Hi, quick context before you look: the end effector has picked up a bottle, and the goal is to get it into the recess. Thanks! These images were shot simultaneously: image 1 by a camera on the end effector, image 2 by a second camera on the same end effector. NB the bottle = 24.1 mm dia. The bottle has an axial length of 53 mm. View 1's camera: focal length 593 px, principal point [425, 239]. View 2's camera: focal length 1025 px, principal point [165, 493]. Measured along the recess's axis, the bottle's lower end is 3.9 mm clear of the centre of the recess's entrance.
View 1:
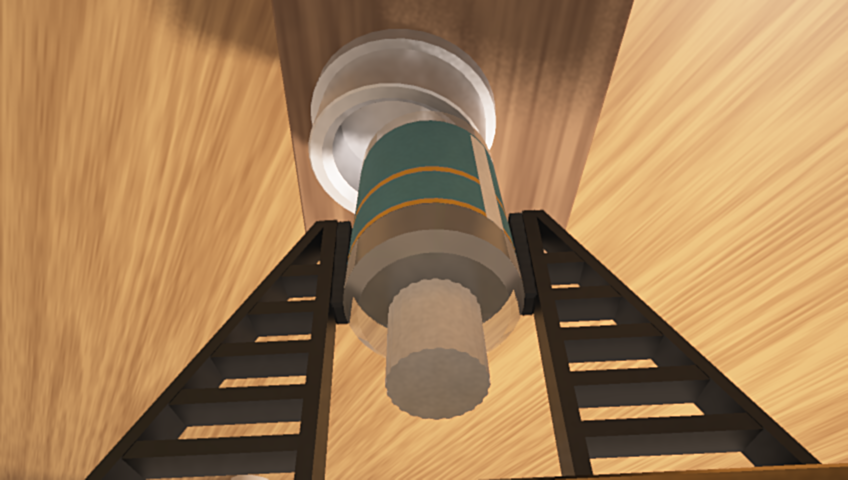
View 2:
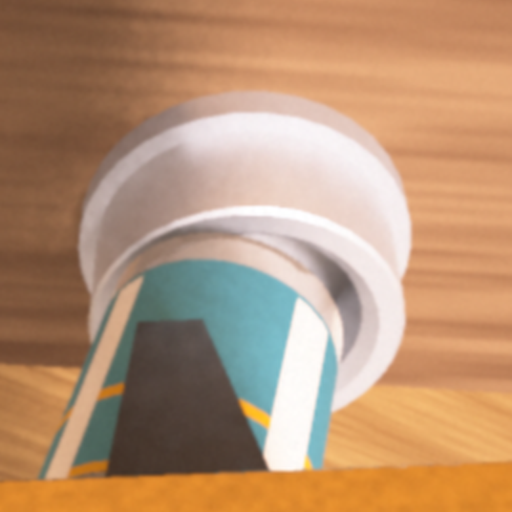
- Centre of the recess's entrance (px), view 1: [396, 163]
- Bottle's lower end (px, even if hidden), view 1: [427, 167]
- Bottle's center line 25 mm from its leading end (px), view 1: [430, 243]
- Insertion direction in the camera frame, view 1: [0.07, -0.71, 0.70]
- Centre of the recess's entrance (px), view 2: [245, 336]
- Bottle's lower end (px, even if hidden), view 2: [227, 320]
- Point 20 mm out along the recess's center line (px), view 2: [249, 481]
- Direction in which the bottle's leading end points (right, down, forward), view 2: [0.22, -0.74, 0.64]
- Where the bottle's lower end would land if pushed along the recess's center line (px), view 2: [227, 294]
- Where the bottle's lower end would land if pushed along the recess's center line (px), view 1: [428, 154]

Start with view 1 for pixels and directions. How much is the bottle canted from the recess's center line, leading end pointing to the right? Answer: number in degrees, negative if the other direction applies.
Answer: -3.5

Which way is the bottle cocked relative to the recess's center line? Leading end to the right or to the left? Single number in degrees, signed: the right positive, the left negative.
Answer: -3.5

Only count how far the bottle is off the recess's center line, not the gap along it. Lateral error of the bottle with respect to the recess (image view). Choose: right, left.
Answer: Right

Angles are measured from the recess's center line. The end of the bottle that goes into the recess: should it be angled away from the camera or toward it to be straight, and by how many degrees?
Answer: Toward the camera, 11.7°

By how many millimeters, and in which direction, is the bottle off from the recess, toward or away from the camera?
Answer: 3.1 mm toward the camera

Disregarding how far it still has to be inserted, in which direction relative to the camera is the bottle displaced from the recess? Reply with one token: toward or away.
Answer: toward

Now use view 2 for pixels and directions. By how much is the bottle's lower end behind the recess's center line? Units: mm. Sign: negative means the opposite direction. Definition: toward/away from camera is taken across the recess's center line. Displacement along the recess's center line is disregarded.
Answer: -6.4

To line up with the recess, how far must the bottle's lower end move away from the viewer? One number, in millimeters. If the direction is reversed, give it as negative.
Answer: 6.4
